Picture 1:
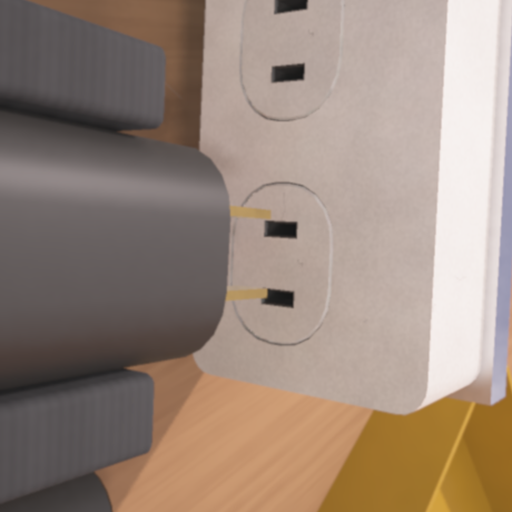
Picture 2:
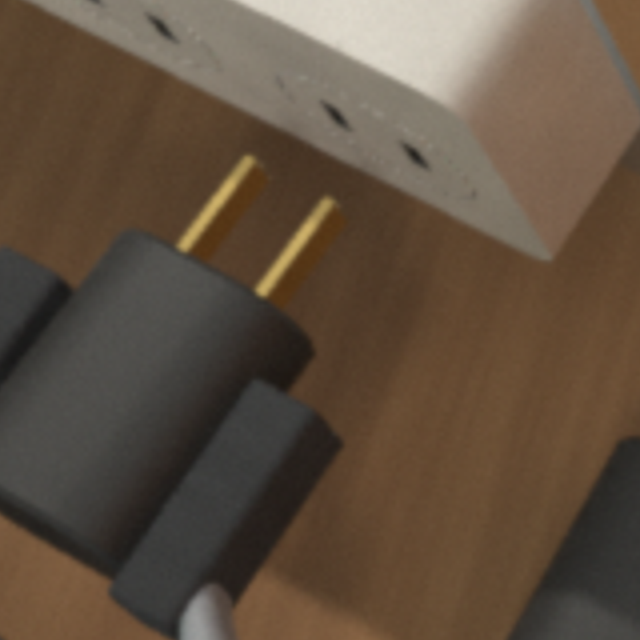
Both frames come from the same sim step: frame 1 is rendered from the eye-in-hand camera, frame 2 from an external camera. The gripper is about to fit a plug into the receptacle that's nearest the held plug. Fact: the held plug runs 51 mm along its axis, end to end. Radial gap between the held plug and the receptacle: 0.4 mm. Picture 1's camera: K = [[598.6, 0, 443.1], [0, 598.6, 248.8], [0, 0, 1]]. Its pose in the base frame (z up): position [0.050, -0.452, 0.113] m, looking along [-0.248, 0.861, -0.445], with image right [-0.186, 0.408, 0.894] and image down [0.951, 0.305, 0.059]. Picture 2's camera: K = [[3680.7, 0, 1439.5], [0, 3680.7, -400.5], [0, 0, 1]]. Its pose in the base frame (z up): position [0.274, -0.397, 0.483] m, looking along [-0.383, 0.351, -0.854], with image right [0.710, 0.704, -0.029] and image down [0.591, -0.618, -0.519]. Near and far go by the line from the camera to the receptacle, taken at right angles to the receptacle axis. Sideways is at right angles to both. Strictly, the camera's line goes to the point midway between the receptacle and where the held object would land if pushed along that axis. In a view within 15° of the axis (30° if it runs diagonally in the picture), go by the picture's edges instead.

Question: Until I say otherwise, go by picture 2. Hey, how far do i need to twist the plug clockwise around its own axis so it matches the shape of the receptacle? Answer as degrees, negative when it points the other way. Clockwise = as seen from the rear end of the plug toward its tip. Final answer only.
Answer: 0
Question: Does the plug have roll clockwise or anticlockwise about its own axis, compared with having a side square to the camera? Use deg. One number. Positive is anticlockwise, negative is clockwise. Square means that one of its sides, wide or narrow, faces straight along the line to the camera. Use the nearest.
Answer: 28
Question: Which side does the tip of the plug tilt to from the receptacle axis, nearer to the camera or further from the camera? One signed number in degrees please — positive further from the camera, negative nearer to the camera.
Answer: 1
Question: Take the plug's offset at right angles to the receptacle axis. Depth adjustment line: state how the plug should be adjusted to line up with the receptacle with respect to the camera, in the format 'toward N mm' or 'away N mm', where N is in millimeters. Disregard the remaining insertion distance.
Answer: away 3.4 mm
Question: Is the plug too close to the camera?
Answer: Yes.
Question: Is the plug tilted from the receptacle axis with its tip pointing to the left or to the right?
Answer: right
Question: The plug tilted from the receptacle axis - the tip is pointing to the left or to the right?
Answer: right
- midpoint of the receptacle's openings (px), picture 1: (278, 263)
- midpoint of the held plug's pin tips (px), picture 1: (255, 252)
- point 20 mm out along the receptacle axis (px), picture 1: (190, 266)
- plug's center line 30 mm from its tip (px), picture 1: (77, 249)
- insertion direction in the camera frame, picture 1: [0.45, 0.00, 0.90]
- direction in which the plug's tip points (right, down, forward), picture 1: [0.42, 0.02, 0.91]
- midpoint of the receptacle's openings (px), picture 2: (375, 136)
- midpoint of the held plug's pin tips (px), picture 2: (298, 186)
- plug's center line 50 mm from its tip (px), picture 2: (48, 520)
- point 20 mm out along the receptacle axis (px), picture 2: (285, 265)
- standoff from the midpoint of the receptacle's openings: 11.3 mm
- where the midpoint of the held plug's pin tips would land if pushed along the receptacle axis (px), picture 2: (350, 113)
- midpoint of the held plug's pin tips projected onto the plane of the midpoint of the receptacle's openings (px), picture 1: (300, 252)
